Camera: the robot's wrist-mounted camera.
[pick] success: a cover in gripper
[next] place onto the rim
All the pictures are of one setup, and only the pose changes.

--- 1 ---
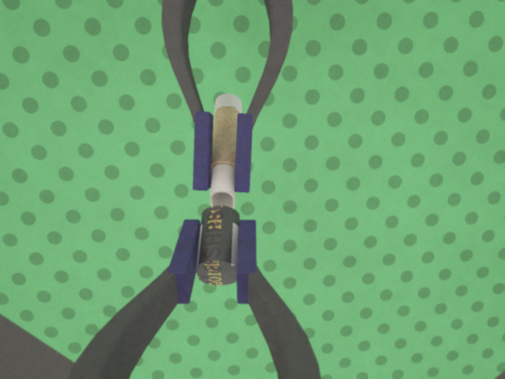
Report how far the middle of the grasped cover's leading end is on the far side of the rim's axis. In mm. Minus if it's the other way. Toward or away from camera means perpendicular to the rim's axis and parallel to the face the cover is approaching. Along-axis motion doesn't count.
0.0

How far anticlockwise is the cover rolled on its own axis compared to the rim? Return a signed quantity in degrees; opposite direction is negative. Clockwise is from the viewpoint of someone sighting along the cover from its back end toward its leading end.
0
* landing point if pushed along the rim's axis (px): (222, 201)

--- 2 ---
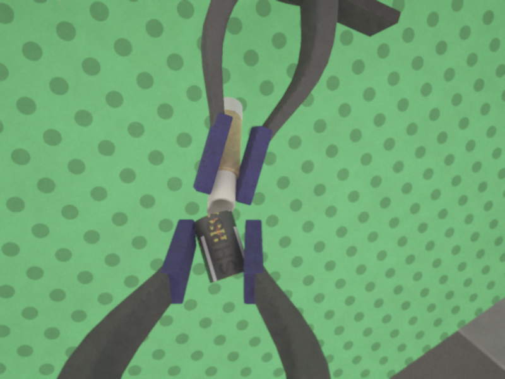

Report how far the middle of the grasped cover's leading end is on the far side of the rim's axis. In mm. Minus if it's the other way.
-0.7

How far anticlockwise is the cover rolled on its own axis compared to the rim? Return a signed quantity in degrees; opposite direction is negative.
10
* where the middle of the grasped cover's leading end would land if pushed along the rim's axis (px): (213, 207)

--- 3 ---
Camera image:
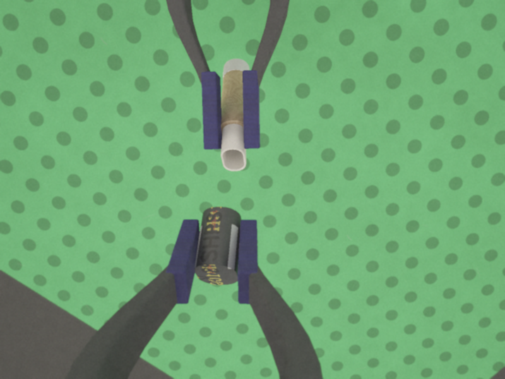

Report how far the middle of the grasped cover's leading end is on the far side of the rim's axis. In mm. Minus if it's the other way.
8.0

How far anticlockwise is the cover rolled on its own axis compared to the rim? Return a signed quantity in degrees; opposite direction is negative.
0
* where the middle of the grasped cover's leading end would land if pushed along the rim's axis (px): (225, 170)

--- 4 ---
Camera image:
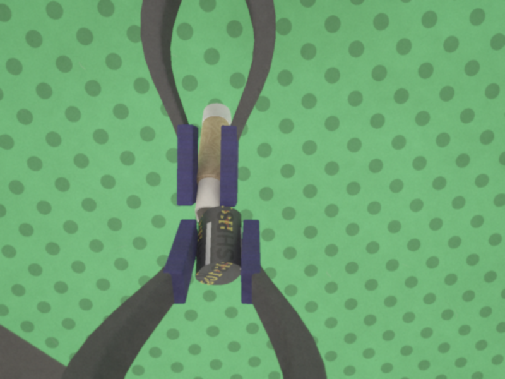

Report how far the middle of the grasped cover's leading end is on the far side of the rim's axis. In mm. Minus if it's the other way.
-0.8

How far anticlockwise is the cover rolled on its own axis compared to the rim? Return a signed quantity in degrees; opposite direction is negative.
-28
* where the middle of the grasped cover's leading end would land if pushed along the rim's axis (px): (219, 216)

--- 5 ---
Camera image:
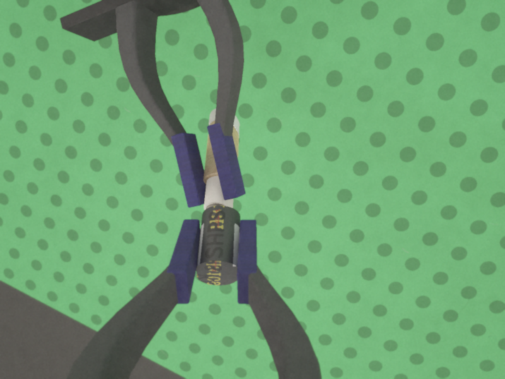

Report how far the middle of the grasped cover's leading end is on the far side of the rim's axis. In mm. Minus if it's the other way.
-8.0

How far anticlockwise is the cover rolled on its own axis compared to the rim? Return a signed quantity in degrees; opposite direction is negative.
-27
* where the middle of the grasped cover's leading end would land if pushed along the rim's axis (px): (222, 202)
